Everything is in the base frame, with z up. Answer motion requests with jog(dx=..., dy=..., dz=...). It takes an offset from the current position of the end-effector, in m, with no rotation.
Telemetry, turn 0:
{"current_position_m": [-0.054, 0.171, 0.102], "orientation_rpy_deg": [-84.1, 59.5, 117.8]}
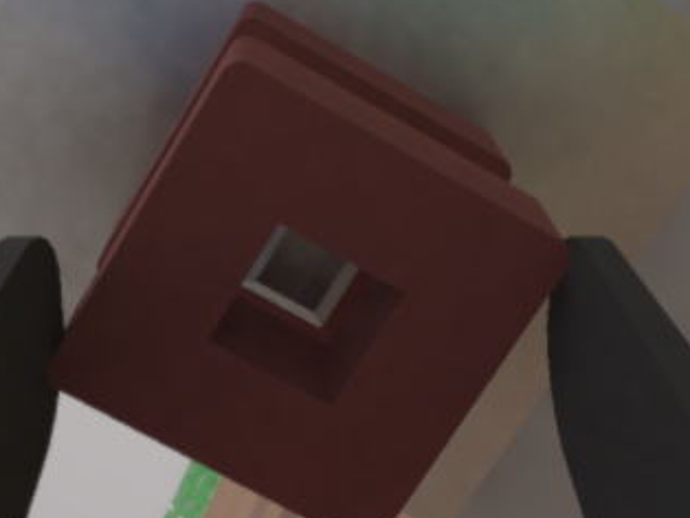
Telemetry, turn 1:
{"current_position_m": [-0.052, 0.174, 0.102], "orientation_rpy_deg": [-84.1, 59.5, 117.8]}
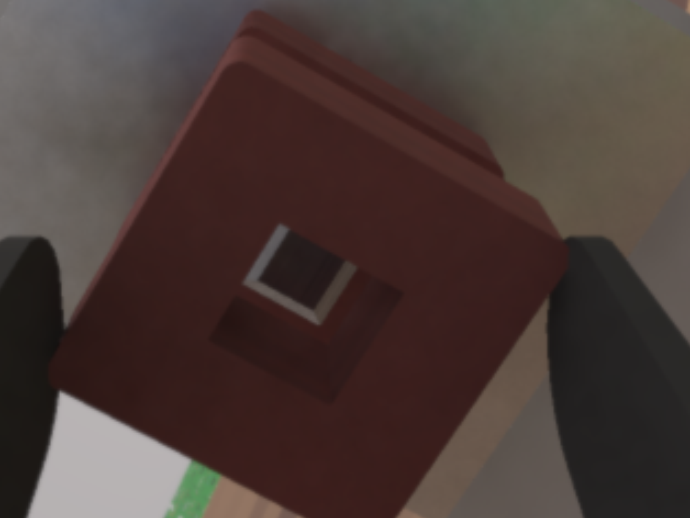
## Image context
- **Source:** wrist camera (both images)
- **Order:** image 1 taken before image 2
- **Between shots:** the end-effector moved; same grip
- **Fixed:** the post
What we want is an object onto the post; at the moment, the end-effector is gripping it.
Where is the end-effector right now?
[-0.052, 0.174, 0.102]
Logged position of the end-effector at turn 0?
[-0.054, 0.171, 0.102]
